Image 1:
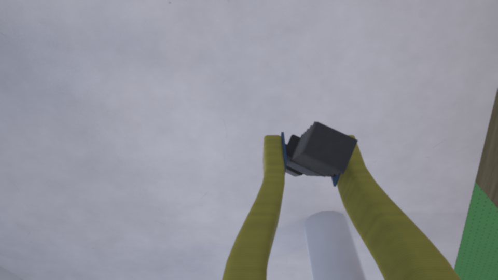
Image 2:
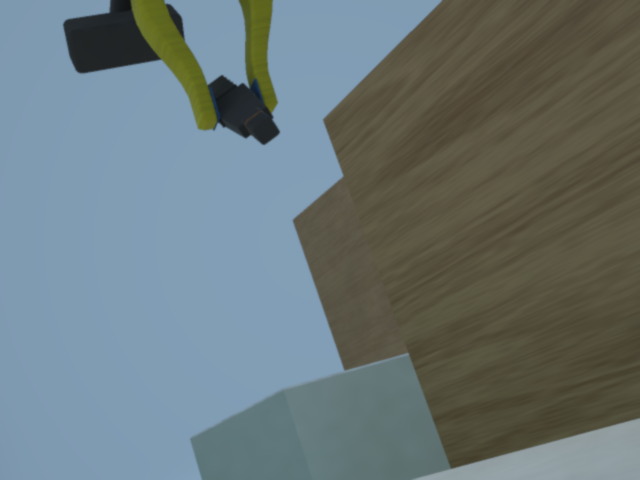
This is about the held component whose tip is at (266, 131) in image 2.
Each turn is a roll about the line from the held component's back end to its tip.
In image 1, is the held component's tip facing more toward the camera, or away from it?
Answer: away
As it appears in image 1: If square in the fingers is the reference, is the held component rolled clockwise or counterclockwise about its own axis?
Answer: clockwise
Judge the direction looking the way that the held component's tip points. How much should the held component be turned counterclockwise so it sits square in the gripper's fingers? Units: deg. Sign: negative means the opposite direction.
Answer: 26
